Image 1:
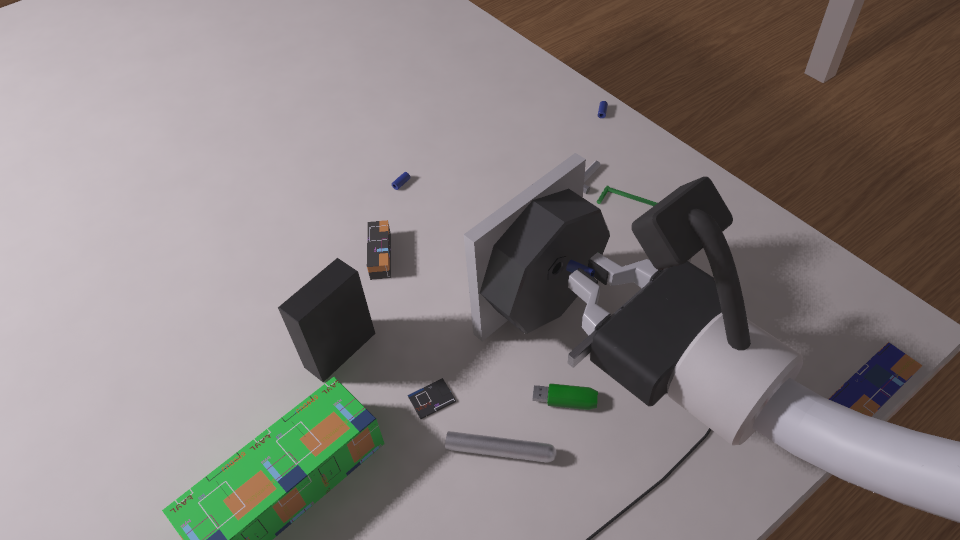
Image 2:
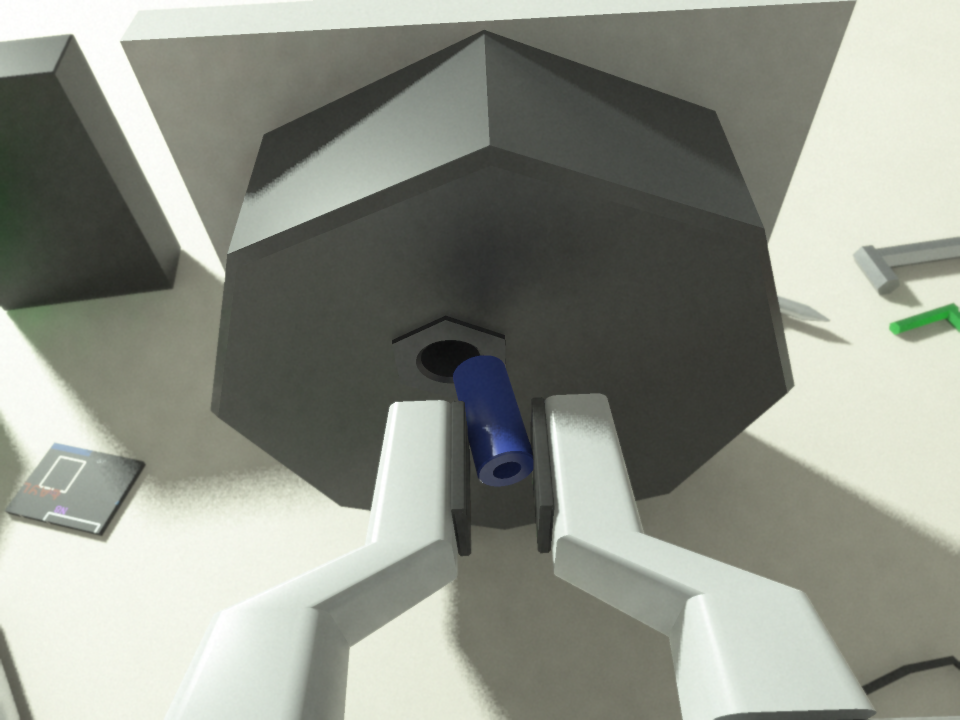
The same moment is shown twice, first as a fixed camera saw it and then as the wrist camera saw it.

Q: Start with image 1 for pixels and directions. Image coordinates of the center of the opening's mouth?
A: (557, 268)
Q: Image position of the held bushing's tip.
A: (569, 265)
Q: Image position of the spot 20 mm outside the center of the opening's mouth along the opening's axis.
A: (577, 282)
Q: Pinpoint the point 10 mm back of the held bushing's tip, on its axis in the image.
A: (580, 270)
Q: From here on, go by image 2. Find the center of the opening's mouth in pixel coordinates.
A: (450, 362)
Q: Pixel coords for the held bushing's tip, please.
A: (479, 373)
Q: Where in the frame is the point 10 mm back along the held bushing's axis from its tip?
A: (492, 420)
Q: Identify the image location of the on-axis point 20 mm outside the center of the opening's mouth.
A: (450, 457)
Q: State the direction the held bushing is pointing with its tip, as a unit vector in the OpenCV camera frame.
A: [-0.21, -0.73, 0.65]
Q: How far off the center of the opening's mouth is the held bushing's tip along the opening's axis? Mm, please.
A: 7 mm
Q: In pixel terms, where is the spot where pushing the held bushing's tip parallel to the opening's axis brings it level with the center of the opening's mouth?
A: (478, 342)
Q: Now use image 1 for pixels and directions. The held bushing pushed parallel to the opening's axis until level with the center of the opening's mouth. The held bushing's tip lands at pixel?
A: (562, 260)
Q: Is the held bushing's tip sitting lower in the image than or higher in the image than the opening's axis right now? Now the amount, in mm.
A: higher, 7 mm
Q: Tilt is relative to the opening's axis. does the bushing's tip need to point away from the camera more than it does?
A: yes
